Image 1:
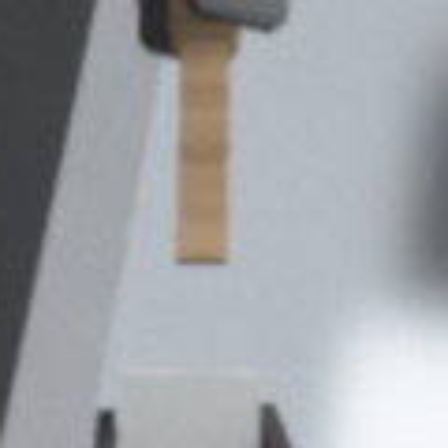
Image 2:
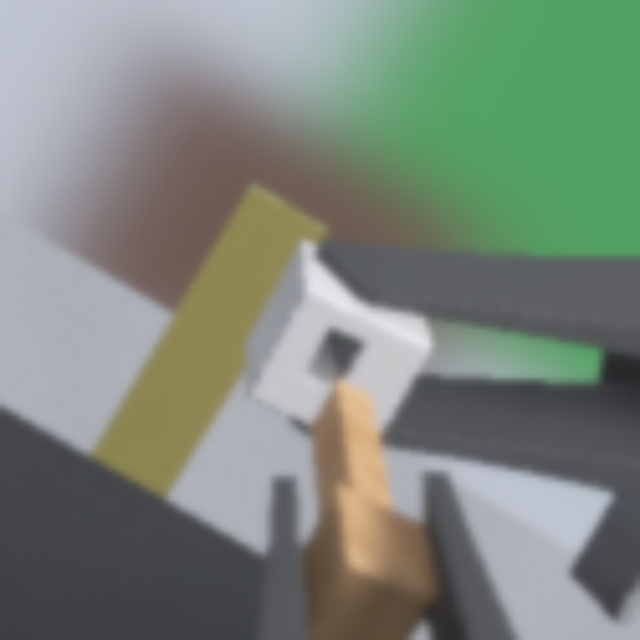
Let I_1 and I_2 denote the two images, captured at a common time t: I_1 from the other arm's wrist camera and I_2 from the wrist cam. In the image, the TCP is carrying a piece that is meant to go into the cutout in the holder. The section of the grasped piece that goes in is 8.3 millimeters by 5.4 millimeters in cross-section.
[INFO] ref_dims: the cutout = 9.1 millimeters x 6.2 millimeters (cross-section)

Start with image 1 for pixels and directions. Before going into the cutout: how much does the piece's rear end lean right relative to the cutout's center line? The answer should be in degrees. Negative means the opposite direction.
0.4

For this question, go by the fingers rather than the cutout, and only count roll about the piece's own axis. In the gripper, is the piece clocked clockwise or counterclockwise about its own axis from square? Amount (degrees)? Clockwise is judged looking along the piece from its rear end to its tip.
29.1 degrees clockwise

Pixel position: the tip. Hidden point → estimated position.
(201, 261)

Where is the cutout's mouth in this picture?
(200, 378)

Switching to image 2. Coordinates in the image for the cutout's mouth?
(333, 359)

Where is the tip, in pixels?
(340, 410)

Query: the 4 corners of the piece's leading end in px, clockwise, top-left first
(337, 378), (370, 394), (343, 441), (310, 426)

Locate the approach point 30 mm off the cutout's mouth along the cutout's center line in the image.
(344, 442)

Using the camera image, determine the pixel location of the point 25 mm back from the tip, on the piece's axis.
(351, 490)

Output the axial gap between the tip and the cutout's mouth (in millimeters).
19.2

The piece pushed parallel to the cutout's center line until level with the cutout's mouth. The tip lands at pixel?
(333, 359)

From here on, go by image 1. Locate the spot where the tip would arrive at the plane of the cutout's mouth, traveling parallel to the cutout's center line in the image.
(200, 378)
